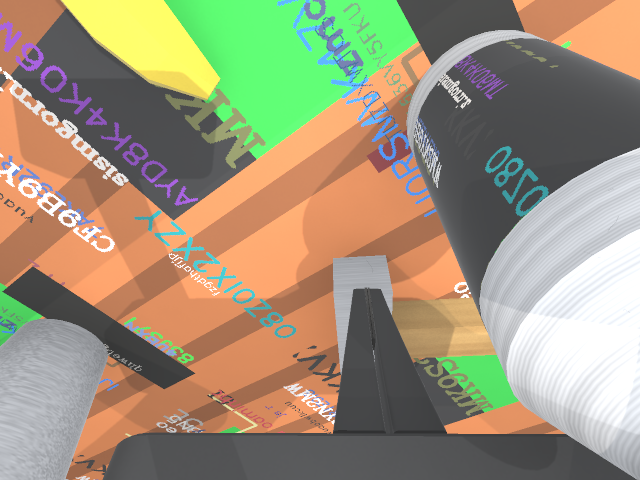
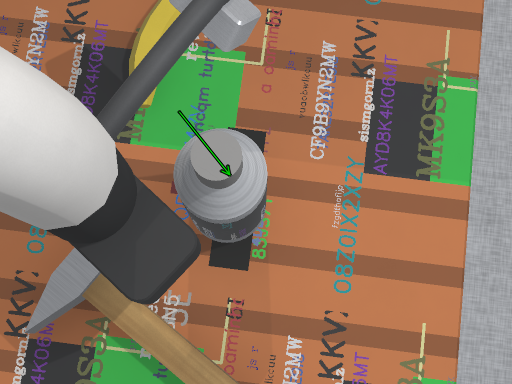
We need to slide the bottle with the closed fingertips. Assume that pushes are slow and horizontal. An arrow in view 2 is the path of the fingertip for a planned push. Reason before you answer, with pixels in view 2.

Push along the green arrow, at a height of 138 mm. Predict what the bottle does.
Center of mass: (223, 187)
Path: (179, 111) to (229, 174)
The push is 138 mm up, and the edge of the base is 28 mm past the center of mass.
Tipping takes table friction over about 0.2, and most tables have more.
Answer: It starts to tip over.
